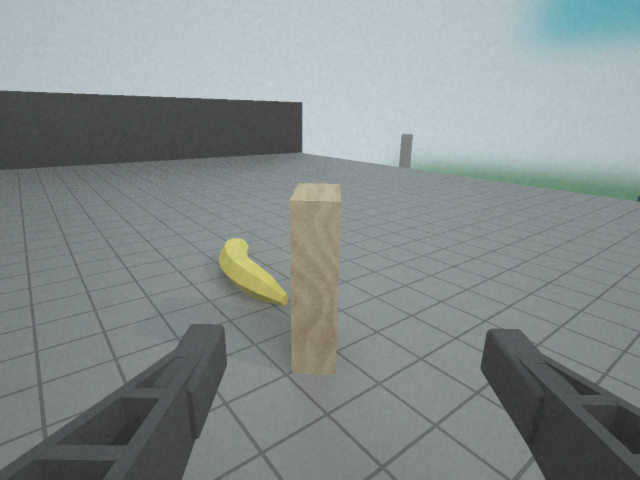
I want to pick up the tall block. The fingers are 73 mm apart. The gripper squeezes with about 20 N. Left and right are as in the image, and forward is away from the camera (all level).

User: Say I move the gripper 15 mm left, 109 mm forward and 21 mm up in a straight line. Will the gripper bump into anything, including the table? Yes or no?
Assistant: No
